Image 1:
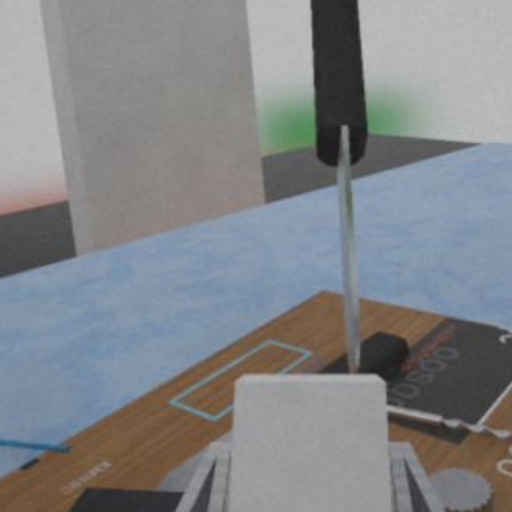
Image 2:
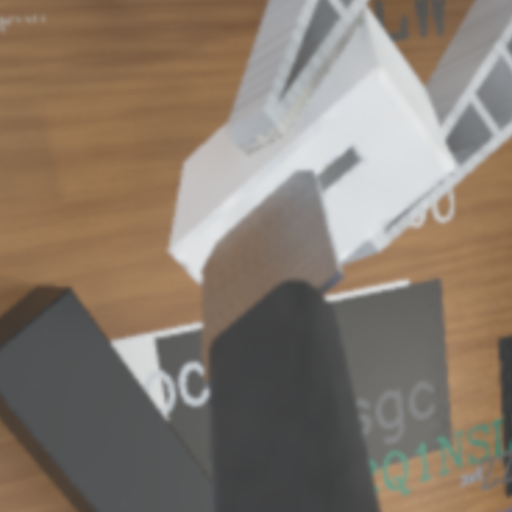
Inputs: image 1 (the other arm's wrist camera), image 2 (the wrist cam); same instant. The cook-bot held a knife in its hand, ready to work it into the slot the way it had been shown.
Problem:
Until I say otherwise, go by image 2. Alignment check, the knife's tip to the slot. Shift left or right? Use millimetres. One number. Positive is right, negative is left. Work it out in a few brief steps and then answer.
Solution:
Tip at (256, 208), slot at (296, 205)
Gap along the axis ≈ 5.9 mm
Pushed straight in, it lands at (256, 196)
Its miss has a component of 39.9 px left
Scale that way ≈ 5.1 px/mm
Offset = 39.9 / 5.1 = 7.8 mm
So: +7.8

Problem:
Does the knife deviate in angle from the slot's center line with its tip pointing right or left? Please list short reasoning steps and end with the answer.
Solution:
Tip at (256, 208)
50 mm back along its center line: (271, 329)
If it were straight, that would be at (252, 331)
The difference has a component of 18.3 px right
At about 6.44 px/mm, that's 18.3 / 6.44 = 2.8 mm
Its tail end leans asin(2.8 / 50) = 3° that way, so its tip points left
So: Left

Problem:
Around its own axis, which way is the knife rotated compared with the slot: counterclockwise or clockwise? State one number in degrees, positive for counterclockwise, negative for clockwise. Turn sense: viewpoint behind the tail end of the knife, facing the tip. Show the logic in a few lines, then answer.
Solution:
Across its tip, its midline runs from (217, 242) to (296, 172)
Matched to the slot, that would run from (217, 242) to (296, 172)
So it's rolled about 0°
So: 0

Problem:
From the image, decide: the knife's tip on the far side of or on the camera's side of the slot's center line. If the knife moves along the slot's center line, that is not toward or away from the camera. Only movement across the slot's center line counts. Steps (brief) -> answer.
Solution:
Image 2: tip at (256, 208), slot at (296, 205)
Image 1: tip at (354, 372), slot at (324, 399)
Let g be the gap along the axis, d the offset away from image 2's camera, and s the offset to the right in image 2
s ≈ -7.8 mm
In image 2 it looks 0.0 mm out along the axis: 0.36 g + 0.93 d + 0.05 s = 0.0
In image 1 it looks 5.2 mm out along the axis: 0.99 g - 0.09 d + 0.11 s = 5.2
Solving: g = 5.9 mm, d = -1.9 mm
So: Camera's side

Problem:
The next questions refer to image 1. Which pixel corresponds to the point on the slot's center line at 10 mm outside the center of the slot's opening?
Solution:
(323, 348)

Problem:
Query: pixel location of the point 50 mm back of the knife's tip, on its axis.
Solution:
(342, 156)

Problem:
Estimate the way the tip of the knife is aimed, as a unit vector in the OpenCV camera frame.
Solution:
[0.03, 0.90, -0.43]

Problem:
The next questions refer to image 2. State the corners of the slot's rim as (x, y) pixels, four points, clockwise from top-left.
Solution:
(233, 247), (351, 147), (362, 161), (245, 260)

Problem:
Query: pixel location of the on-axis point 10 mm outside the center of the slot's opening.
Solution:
(297, 225)

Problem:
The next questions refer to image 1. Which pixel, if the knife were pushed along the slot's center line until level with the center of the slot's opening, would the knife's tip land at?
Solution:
(355, 402)

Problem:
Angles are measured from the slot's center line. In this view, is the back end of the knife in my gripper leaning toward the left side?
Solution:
Yes

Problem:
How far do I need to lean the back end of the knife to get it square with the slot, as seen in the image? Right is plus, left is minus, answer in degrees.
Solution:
2°
